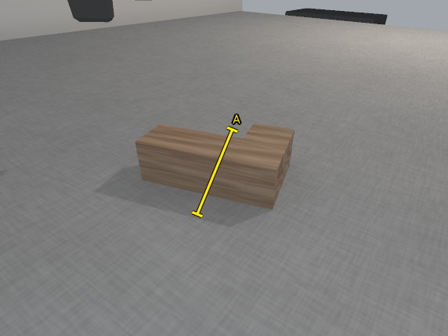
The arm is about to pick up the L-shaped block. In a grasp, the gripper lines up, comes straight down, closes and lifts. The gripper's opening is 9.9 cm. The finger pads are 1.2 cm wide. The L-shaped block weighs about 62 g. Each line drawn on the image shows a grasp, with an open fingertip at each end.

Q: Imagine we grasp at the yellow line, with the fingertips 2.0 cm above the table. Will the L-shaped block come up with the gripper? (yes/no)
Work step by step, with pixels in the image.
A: Open fingertips: (197, 214) and (232, 129)
Way in: clear.
The fingers overlap it by 0.9 cm from their tips.
Width at the pads: 3.1 cm
Once gripped, the pads press on it about 5° from head-on.
Weight: about 62 g
Center of mass: (224, 161), 0.7 cm horizontally from the middle of where it's gripped
The pads can hold that.
Answer: yes
